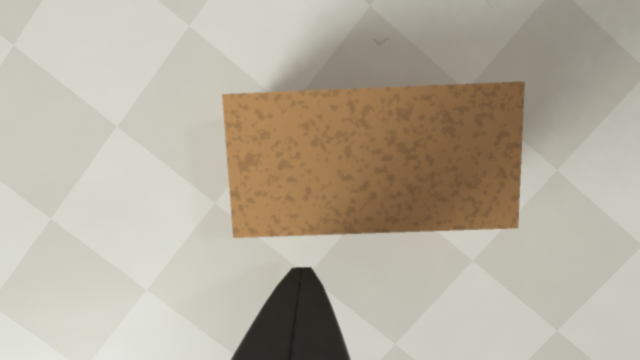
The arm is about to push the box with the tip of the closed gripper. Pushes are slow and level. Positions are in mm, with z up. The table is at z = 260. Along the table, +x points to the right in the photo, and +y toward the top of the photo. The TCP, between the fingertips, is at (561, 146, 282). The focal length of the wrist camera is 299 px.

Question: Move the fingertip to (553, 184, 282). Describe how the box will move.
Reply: It slides, and turns clockwise by about 20° (seen from above).

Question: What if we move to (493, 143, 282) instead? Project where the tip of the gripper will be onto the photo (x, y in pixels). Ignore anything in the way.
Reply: (135, 277)

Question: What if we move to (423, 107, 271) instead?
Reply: (4, 340)
